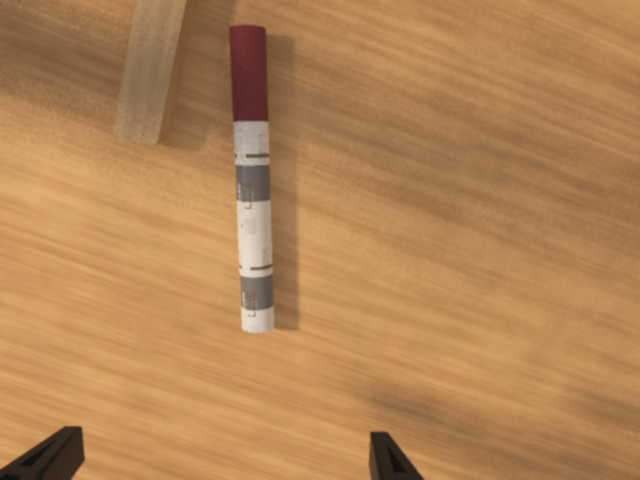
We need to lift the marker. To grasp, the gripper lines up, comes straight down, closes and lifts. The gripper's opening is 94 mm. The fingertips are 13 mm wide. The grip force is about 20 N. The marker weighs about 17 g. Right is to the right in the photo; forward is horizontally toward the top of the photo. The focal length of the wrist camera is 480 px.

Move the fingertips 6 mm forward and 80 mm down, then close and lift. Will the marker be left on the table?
Yes.
